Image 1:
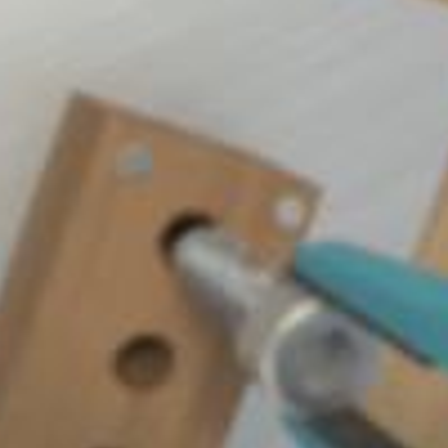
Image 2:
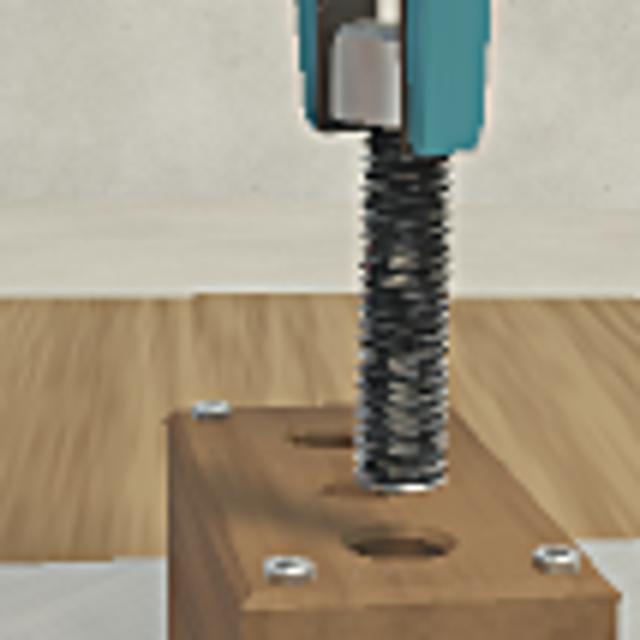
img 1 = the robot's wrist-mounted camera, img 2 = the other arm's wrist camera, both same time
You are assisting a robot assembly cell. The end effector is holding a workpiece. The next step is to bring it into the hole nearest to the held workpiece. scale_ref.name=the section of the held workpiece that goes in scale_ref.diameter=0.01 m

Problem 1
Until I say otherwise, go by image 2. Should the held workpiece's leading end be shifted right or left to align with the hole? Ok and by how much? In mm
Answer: Right, 0.1 mm
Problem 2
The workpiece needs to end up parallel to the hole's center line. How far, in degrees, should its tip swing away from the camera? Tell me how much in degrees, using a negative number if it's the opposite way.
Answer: 0
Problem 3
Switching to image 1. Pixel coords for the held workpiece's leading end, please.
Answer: [205, 256]
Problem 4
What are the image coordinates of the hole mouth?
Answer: [192, 245]
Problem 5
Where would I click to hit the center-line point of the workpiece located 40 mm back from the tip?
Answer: [299, 339]
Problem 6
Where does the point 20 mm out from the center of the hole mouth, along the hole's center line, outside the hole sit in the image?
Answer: [230, 280]
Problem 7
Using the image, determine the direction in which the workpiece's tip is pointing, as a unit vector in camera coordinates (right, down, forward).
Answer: [-0.31, 0.00, 0.95]
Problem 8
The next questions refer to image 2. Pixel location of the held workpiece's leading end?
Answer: [399, 482]
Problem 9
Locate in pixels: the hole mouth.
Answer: [399, 541]
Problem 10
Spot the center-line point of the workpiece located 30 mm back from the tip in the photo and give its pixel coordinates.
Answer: [406, 204]
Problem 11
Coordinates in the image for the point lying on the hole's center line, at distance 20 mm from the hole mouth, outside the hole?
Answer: [403, 360]
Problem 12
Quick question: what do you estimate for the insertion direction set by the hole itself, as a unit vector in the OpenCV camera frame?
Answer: [-0.01, 0.94, 0.35]
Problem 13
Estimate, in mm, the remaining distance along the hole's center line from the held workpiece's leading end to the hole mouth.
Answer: 6.7 mm
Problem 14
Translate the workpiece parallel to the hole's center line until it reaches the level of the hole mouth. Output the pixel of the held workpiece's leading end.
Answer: [397, 541]
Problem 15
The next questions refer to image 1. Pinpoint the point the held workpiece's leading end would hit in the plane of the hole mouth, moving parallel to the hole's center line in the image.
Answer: [193, 245]
